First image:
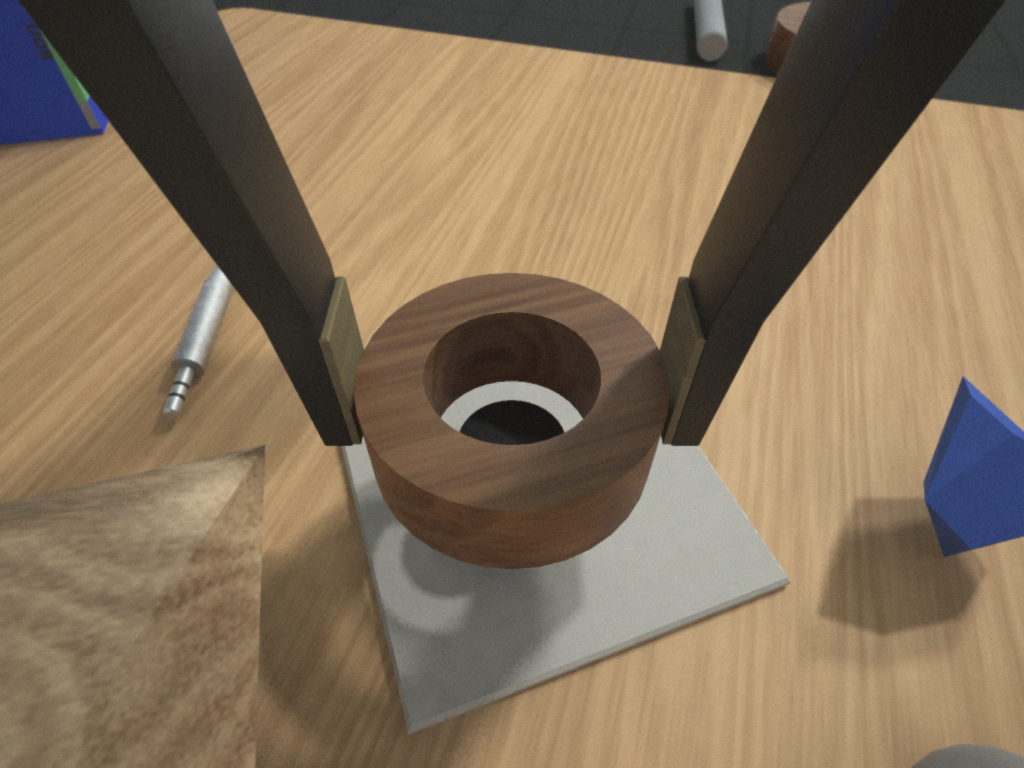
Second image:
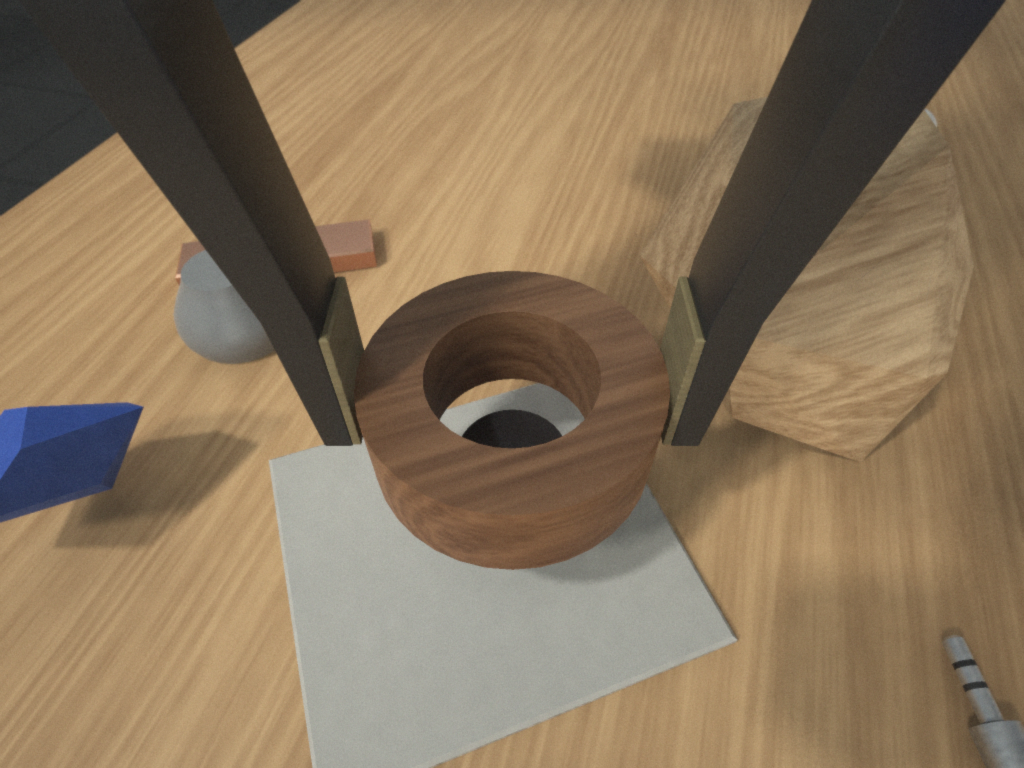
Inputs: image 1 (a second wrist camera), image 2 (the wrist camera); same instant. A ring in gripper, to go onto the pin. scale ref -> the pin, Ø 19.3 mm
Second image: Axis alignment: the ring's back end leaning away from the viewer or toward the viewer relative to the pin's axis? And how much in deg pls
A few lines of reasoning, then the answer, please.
If it were straight, the ring would be seen about 35° from end-on
It's seen about 34° from end-on
Its back end leans 35 - 34 = 1° toward the viewer, so its leading end points away from the viewer
Answer: 1° toward

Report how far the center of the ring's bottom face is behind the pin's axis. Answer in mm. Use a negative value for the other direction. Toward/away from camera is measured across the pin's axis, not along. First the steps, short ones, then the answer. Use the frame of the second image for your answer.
The second image: leading end at (512, 439), pin at (512, 453)
The first image: leading end at (511, 440), pin at (511, 442)
Let g be the gap along the axis, d the offset away from the second image's camera, and s the offset to the right in the second image
s ≈ 0.1 mm
In the second image it looks 2.5 mm out along the axis: 0.55 g + 0.83 d = 2.5
In the first image it looks 0.5 mm out along the axis: 0.58 g - 0.82 d = 0.5
Solving: g = 2.6 mm, d = 1.3 mm
Answer: 1.3

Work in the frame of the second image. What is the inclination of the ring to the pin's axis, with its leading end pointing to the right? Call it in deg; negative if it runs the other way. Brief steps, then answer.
Leading end at (512, 439)
10 mm back along its center line: (512, 403)
If it were straight, that would be at (512, 402)
The difference has a component of 0.2 px to the left
At about 6.31 px/mm, that's 0.2 / 6.31 = 0.0 mm
Its back end leans asin(0.0 / 10) = 0° that way
Answer: 0
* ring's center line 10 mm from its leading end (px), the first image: (511, 402)
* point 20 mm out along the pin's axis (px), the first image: (512, 365)
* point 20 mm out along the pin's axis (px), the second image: (511, 379)
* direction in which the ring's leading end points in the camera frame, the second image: [0.01, 0.63, 0.77]
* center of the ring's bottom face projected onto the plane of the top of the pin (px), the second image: (512, 447)
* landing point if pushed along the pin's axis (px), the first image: (511, 448)
